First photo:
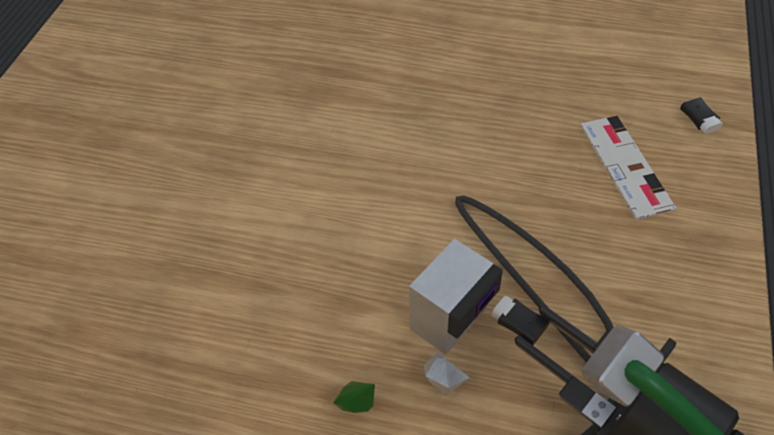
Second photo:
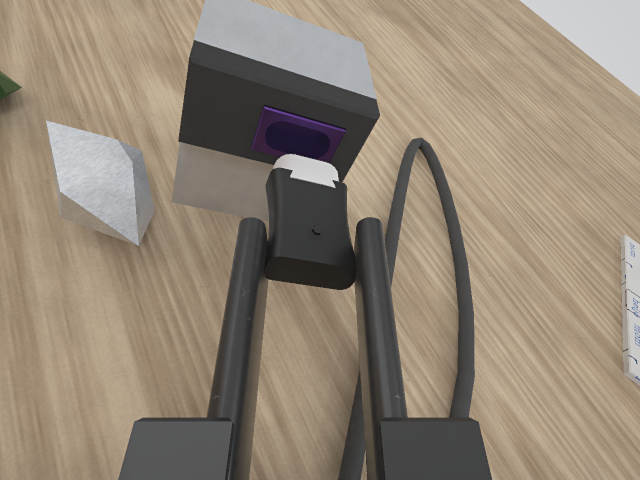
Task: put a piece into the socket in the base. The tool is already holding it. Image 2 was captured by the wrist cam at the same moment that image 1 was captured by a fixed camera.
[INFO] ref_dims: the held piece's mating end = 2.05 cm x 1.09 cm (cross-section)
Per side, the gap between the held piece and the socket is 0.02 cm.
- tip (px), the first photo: (498, 305)
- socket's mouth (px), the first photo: (487, 300)
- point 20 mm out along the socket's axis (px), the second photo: (299, 185)
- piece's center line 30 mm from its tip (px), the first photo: (531, 326)
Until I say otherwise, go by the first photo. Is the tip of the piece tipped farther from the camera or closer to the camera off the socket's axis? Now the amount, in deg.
0°
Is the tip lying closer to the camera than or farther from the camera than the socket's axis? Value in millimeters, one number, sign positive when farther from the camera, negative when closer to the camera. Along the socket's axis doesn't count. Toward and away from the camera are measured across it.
5.3
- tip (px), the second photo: (305, 170)
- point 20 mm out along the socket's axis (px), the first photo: (508, 314)
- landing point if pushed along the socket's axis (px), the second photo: (304, 153)
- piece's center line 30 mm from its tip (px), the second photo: (310, 247)
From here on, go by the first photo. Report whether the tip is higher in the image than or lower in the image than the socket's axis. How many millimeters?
higher, 1.4 mm
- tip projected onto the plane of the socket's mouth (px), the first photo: (489, 299)
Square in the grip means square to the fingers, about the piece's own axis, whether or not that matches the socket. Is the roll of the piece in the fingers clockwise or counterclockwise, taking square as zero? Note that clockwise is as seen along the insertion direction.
clockwise
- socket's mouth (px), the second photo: (297, 140)
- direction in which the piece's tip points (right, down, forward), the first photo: [-0.77, -0.49, 0.41]
